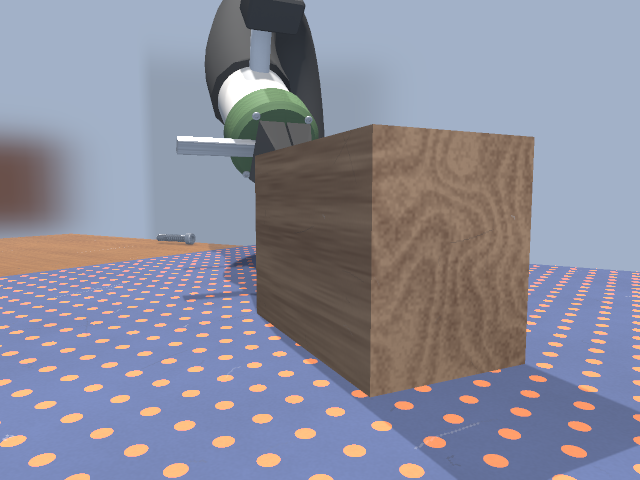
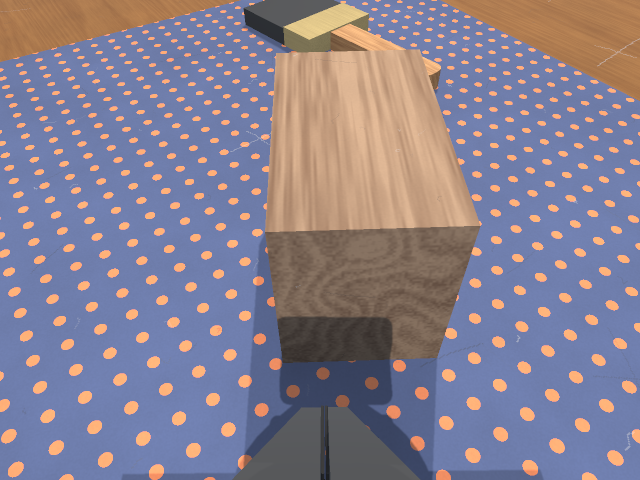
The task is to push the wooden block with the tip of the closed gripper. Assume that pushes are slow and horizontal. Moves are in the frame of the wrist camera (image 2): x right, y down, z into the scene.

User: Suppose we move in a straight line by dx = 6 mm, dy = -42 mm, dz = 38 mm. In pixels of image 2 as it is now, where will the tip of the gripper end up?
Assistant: (344, 246)

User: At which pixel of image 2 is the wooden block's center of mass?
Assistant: (353, 200)

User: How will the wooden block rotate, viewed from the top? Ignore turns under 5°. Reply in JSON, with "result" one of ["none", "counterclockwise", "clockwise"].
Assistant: {"result": "none"}

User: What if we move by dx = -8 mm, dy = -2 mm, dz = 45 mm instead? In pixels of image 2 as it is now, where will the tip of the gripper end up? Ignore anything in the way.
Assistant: (298, 371)

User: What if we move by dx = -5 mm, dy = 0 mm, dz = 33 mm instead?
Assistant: (305, 389)

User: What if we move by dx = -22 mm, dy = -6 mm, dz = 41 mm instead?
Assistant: (253, 360)
